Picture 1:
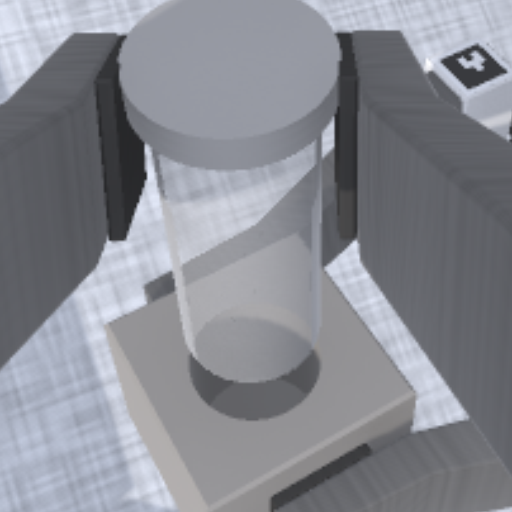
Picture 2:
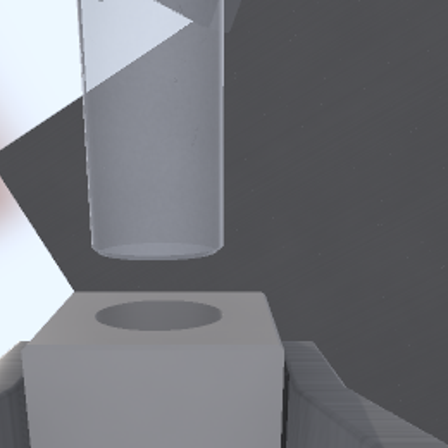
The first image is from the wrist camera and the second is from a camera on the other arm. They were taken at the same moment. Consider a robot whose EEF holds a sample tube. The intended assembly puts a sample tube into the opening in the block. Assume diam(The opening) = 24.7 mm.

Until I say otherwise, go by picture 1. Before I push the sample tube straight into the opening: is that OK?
Yes. It's lined up and straight, so push it straight in.
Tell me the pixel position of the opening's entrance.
(255, 359)
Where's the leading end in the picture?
(252, 324)
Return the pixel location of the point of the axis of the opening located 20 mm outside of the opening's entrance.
(250, 299)
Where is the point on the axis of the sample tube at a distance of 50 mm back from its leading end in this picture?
(236, 133)
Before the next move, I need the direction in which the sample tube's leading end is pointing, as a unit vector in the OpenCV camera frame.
[0.01, 0.67, 0.74]
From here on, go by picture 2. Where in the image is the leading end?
(158, 251)
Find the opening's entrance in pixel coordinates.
(159, 314)
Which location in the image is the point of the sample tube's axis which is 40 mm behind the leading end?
(150, 6)
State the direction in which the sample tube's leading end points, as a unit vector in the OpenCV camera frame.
[0.00, 0.94, 0.35]
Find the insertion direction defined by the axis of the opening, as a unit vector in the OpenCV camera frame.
[0.00, 0.94, 0.35]
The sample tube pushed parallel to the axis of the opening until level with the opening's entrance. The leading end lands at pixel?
(159, 314)
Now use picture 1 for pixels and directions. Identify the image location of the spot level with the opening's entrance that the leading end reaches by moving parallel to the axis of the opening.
(255, 358)
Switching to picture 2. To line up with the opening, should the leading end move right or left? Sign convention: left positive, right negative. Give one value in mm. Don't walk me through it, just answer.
0
